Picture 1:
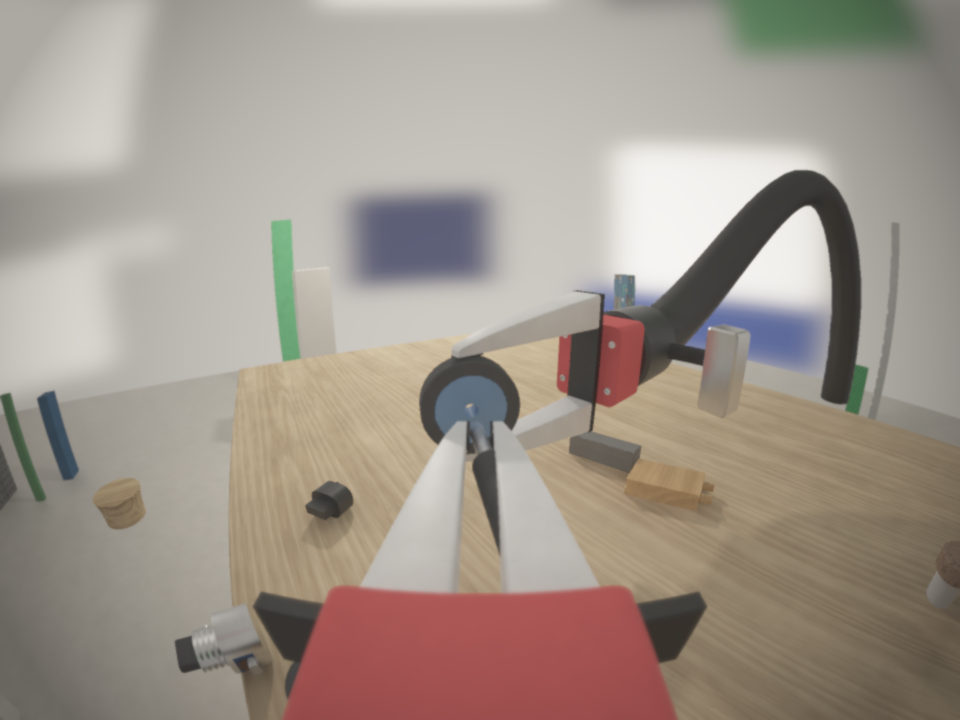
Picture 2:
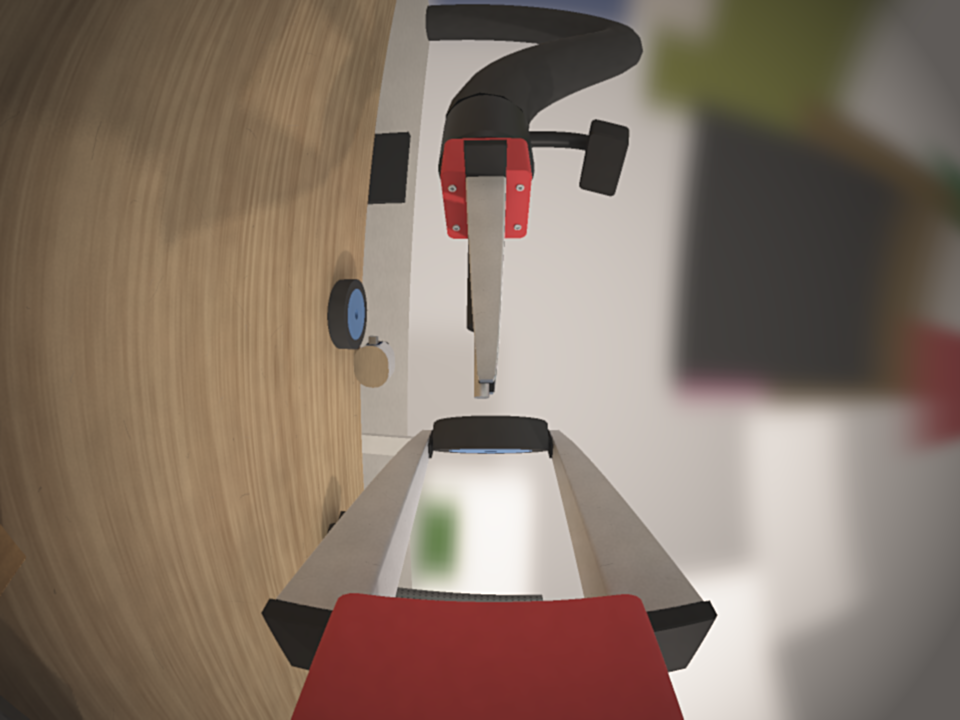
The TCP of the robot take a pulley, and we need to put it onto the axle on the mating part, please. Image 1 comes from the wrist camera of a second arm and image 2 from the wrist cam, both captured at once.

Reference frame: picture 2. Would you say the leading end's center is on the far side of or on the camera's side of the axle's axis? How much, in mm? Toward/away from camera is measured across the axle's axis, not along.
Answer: 0.1 mm to the camera's side

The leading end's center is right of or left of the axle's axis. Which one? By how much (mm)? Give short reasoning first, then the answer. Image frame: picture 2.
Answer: Leading end at (490,422), axle at (481,397)
Gap along the axis ≈ 11.8 mm
Pushed straight on, it lands at (490,397)
Its miss has a component of 9.1 px right
Scale that way ≈ 2.17 px/mm
Offset = 9.1 / 2.17 = 4.2 mm
=> 4.2 mm right
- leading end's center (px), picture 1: (471,410)
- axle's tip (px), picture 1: (475,428)
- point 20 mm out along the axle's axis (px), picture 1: (468,411)
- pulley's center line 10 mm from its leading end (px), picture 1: (468,403)
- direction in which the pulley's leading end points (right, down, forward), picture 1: [0.18, 0.28, -0.94]
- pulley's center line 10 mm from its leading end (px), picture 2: (490,444)
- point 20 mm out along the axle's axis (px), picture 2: (481,440)
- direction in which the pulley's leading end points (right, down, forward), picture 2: [0.01, -0.96, 0.27]
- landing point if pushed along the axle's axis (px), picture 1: (475,420)
